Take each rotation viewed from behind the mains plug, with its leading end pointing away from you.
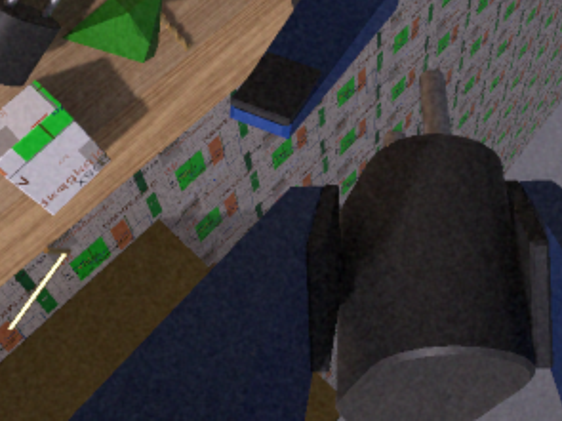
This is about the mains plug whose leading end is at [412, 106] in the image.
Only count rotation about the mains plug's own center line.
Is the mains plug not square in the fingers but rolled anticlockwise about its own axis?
No
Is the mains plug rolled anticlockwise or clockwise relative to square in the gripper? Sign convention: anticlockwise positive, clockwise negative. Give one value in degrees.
-21
